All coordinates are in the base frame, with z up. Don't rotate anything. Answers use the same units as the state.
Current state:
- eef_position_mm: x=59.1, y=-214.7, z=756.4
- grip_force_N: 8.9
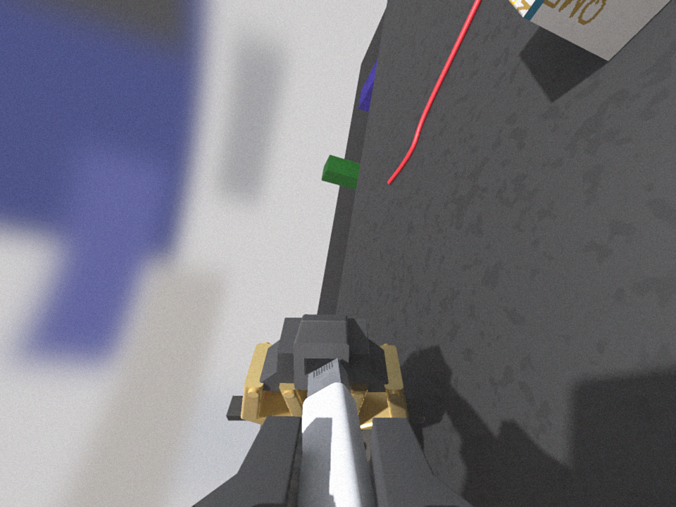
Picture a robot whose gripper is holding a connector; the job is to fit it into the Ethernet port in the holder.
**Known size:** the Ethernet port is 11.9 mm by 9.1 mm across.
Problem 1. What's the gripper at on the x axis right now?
59.1 mm
